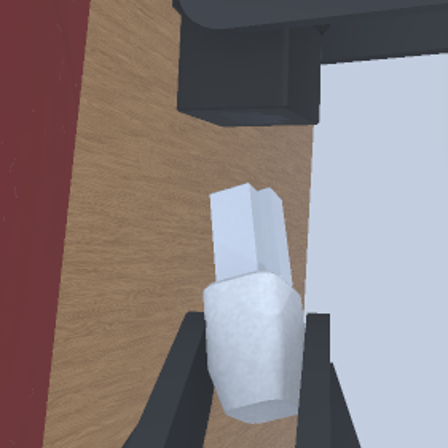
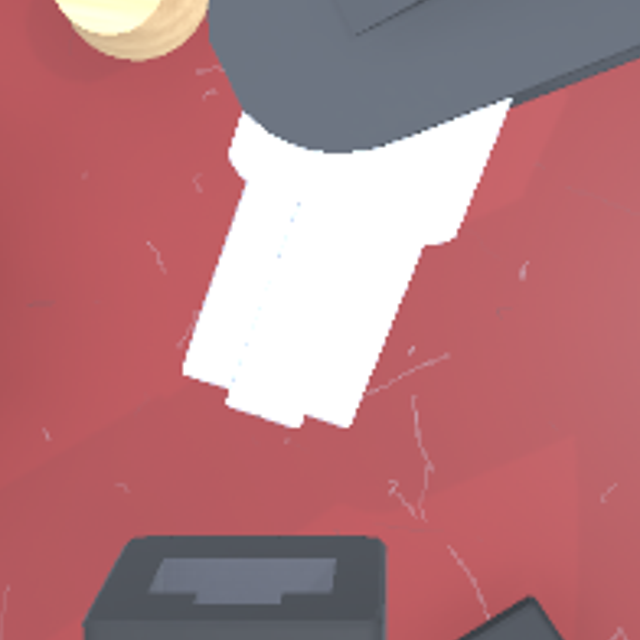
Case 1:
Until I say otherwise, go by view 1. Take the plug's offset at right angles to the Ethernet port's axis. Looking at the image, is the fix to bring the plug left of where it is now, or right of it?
The fix is to bring it right.
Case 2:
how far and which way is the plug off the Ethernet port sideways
1 mm left
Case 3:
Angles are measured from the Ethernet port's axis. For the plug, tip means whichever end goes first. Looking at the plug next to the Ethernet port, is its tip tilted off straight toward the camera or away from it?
Its tip is tilted off away from the camera.
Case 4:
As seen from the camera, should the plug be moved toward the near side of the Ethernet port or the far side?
far
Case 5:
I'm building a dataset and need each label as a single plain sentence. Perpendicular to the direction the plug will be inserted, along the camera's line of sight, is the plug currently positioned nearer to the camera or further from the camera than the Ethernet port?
It is positioned nearer to the camera.
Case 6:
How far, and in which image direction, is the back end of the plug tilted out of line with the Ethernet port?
7° to the right
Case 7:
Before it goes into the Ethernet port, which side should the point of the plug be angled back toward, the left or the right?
It should be angled back toward the right.
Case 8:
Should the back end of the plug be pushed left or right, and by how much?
Left, 7°
